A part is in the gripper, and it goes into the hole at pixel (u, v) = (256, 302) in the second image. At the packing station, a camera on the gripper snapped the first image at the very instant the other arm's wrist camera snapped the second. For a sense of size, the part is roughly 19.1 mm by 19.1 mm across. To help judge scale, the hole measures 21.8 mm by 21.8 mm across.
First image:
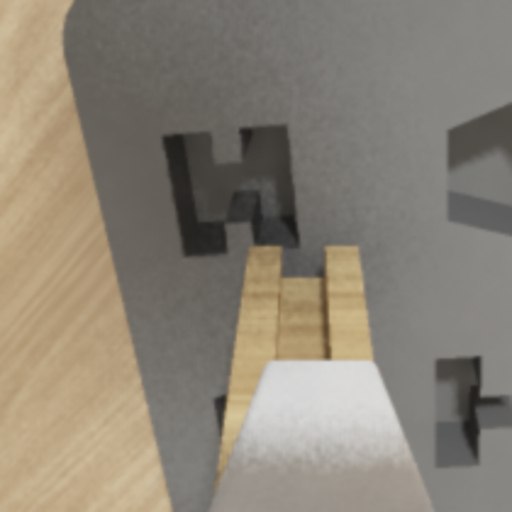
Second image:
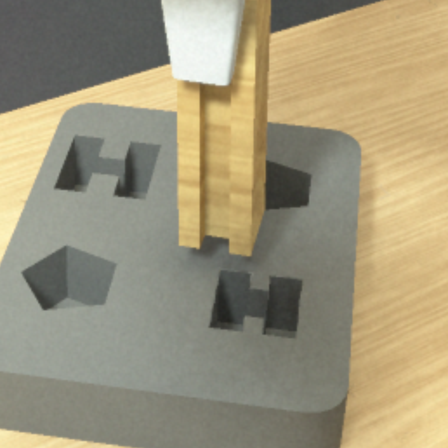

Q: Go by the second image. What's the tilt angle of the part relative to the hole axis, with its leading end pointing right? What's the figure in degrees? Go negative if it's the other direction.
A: 2
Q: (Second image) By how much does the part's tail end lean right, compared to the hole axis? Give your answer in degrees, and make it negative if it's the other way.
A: -2
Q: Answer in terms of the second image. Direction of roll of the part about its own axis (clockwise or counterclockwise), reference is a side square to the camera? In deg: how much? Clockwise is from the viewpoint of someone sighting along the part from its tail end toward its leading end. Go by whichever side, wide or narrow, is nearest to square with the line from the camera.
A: clockwise, 12°
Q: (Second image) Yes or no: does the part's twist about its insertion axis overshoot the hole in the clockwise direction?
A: Yes
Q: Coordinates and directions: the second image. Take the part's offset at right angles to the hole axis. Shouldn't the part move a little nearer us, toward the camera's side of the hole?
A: Yes
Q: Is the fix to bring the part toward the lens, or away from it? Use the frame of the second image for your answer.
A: Toward the lens, 17.4 mm.
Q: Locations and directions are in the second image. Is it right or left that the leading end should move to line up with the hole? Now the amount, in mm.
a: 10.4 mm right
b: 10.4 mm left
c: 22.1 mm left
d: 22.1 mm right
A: a
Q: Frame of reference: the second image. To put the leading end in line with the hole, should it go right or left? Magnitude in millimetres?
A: right, 10.4 mm
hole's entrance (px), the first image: (233, 194)
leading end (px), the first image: (304, 298)
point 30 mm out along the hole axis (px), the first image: (212, 257)
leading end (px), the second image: (222, 227)
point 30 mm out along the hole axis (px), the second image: (264, 210)
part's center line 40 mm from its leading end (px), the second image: (223, 102)
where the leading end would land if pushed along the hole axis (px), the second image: (220, 254)
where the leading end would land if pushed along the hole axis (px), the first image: (306, 277)
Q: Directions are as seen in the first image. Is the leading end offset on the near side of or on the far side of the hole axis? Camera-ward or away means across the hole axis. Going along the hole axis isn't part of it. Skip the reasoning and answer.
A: far side
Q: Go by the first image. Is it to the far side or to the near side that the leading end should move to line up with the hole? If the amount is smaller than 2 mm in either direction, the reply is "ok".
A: near side
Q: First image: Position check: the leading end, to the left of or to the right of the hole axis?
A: right
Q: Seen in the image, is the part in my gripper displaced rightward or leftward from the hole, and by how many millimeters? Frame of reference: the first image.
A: Rightward, 16.1 mm
